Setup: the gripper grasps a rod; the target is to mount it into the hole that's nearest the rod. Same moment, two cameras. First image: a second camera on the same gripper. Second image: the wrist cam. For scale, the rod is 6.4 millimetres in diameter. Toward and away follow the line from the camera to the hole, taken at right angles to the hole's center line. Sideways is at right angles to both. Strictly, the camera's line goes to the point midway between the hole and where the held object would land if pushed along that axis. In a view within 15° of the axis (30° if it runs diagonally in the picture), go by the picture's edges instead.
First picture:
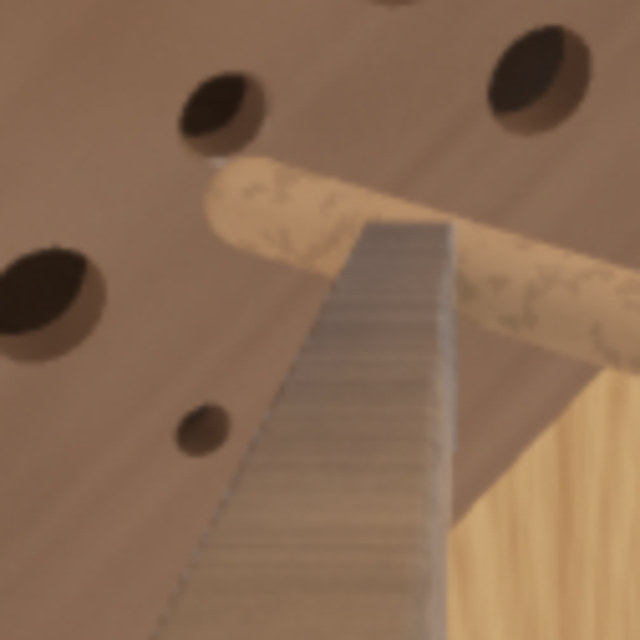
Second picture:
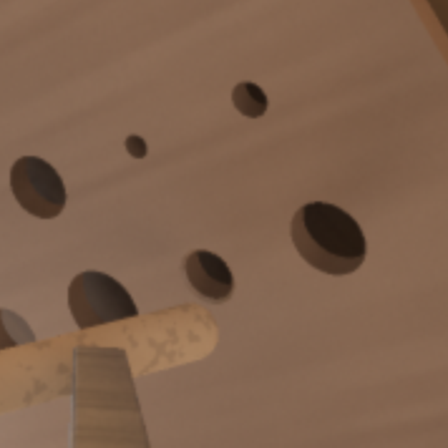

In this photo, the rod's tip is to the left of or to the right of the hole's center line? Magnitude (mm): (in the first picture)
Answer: left, 4.2 mm
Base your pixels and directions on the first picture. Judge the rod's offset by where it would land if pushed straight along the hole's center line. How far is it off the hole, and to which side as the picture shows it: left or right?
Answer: 4.2 mm to the left
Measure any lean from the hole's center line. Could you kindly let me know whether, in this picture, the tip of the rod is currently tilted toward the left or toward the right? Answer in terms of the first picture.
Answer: The tip is tilted toward the left.
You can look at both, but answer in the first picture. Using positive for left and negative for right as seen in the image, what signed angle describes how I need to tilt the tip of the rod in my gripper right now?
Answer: -25°
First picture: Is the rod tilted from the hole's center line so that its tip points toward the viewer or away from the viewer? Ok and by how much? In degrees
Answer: toward, 21°
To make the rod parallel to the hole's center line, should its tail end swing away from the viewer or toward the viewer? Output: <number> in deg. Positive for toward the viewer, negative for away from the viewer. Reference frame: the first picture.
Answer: 21
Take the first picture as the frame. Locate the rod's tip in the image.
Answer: x=213, y=191
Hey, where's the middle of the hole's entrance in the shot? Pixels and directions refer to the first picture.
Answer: x=226, y=118
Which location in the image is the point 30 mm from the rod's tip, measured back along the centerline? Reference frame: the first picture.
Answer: x=600, y=312
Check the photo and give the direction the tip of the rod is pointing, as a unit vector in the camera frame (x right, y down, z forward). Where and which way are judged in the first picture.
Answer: [-0.88, -0.25, 0.40]
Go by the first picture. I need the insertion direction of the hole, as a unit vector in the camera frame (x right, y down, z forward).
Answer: [-0.49, -0.41, 0.77]
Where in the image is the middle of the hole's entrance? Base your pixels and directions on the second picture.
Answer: x=207, y=276
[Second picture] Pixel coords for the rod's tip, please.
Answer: x=213, y=325
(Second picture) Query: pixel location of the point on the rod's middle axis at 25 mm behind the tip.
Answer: x=28, y=374
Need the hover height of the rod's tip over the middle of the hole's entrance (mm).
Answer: 9.0 mm
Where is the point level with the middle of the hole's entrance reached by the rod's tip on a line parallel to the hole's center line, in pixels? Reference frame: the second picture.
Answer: x=242, y=288
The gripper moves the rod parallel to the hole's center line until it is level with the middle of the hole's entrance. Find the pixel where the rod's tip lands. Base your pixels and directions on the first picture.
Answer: x=164, y=137
